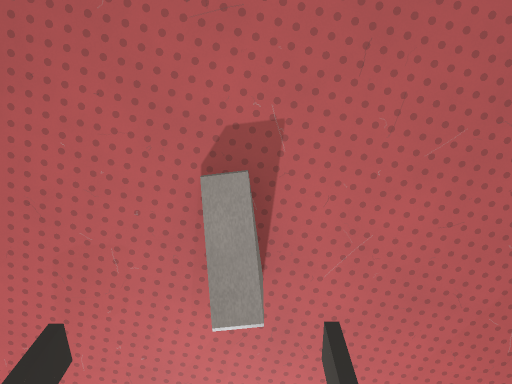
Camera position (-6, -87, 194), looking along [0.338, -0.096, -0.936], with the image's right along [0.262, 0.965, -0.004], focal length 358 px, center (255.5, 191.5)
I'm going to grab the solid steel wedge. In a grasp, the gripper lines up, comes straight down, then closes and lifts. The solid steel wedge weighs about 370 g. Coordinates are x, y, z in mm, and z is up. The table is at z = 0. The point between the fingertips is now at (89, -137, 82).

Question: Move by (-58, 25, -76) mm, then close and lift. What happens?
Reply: The fingers miss it, and close on air.
